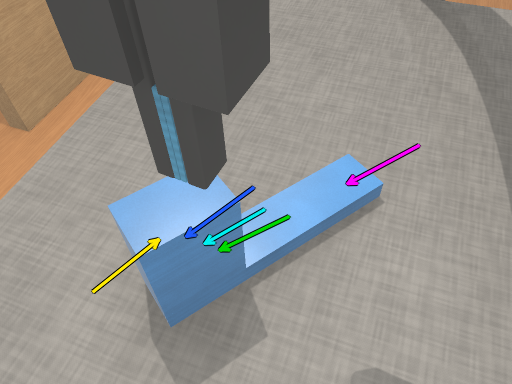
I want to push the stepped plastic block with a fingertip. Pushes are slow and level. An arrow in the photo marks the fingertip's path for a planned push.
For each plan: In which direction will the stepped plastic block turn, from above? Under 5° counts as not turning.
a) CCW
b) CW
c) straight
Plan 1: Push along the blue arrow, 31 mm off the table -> a
